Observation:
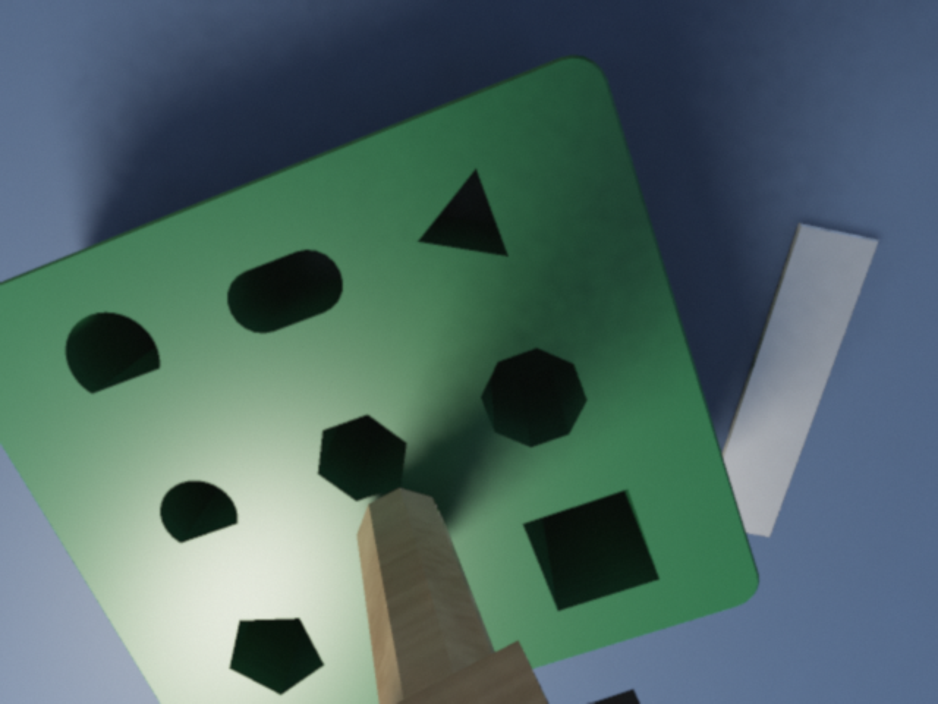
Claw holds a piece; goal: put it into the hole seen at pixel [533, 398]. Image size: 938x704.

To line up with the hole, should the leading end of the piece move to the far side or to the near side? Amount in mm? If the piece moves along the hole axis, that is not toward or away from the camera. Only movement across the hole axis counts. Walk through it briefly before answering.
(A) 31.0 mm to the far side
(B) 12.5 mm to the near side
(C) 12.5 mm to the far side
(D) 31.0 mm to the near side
Tip at (401, 530), hole at (533, 398)
Gap along the axis ≈ 2.2 mm
Pushed straight in, it lands at (402, 524)
Its miss has a component of 129.1 px to the far side
Scale that way ≈ 4.16 px/mm
Offset = 129.1 / 4.16 = 31.0 mm
So: D
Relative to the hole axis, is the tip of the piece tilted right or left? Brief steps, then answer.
Tip at (401, 530)
50 mm back along its center line: (438, 670)
If it were straight, that would be at (372, 695)
The difference has a component of 64.9 px right
At about 6.28 px/mm, that's 64.9 / 6.28 = 10.3 mm
Its tail end leans asin(10.3 / 50) = 12° that way, so its tip points left
So: left
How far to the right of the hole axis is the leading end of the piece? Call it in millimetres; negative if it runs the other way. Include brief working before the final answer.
Tip at (401, 530), hole at (533, 398)
Gap along the axis ≈ 2.2 mm
Pushed straight in, it lands at (402, 524)
Its miss has a component of 128.1 px left
Scale that way ≈ 4.58 px/mm
Offset = 128.1 / 4.58 = 28.0 mm
So: -28.0
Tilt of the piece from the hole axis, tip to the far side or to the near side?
far side
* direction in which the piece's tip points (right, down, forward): [-0.20, -0.23, 0.95]
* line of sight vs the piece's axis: 27°
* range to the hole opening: 16.3 cm
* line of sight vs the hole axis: 22°
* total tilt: 13°
